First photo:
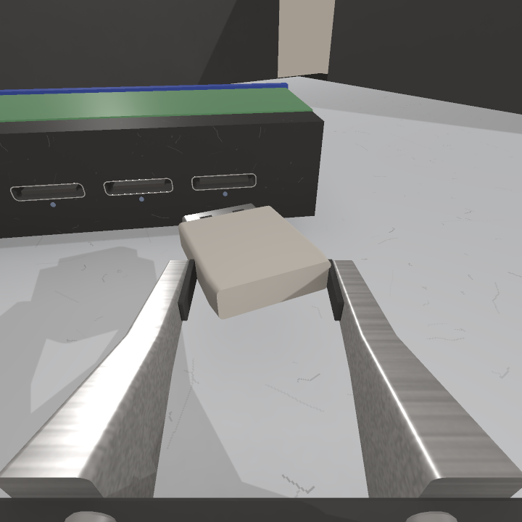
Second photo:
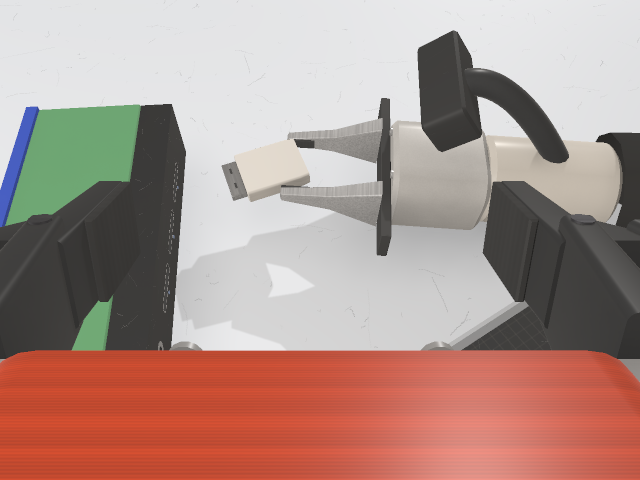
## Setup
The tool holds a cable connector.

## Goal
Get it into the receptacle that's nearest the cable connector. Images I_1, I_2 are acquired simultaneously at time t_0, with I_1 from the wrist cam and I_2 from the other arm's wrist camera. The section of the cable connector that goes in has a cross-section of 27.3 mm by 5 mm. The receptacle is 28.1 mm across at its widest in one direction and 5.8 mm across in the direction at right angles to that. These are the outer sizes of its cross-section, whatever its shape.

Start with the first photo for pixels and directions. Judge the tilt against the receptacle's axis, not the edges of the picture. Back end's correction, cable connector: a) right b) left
b
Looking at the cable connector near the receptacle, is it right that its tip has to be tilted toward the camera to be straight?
Yes
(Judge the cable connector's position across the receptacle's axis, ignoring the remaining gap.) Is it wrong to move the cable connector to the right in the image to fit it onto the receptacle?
No
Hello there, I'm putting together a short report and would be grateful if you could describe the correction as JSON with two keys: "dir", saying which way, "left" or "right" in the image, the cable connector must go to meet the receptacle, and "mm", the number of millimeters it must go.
{"dir": "right", "mm": 4}
